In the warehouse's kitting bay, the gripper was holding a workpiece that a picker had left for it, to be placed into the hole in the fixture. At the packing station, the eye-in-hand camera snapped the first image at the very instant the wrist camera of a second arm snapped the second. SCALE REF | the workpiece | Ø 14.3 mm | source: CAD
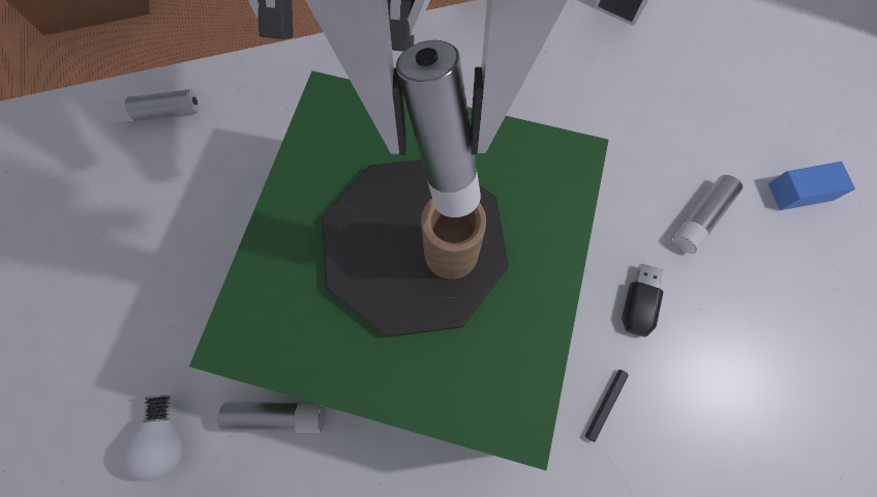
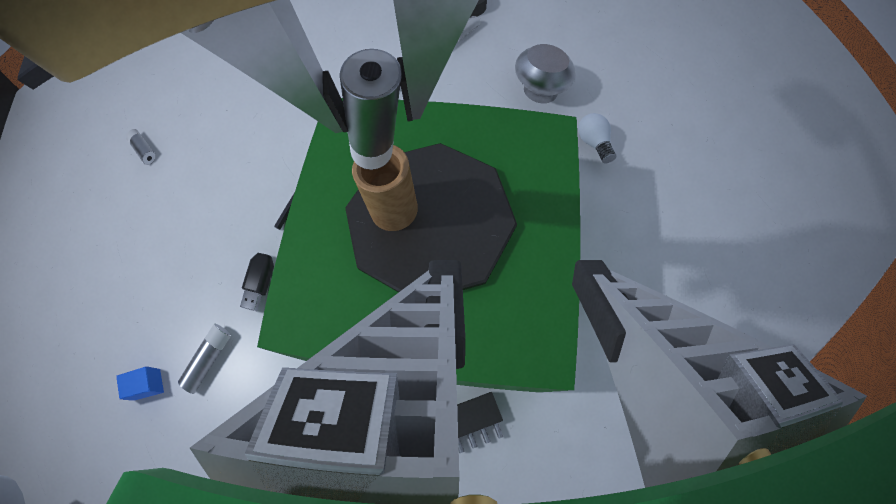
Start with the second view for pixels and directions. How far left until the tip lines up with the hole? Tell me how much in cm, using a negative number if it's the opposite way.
-0.1
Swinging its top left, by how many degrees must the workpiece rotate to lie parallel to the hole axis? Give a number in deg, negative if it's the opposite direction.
6
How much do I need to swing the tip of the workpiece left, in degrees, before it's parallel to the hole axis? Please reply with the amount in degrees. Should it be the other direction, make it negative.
-6
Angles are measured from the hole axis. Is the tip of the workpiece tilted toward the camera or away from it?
away
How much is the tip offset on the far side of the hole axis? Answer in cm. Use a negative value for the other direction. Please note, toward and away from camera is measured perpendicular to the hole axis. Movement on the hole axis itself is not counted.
-0.1
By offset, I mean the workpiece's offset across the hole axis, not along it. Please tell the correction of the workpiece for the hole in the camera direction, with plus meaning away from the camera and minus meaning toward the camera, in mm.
+1 mm
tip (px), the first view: (457, 199)
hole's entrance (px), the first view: (453, 220)
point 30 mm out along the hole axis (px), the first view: (456, 180)
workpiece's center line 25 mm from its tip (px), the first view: (444, 140)
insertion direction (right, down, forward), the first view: [0.00, 0.31, 0.95]
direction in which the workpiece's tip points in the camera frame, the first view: [0.16, 0.53, 0.83]
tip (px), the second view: (371, 150)
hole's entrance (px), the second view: (380, 166)
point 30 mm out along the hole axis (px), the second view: (363, 116)
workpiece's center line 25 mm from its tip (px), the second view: (371, 118)
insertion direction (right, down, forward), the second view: [0.03, 0.34, 0.94]
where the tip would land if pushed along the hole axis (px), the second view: (378, 170)
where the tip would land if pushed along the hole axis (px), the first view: (455, 215)
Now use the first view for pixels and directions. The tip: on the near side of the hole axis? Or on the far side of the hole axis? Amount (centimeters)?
far side, 0.2 cm
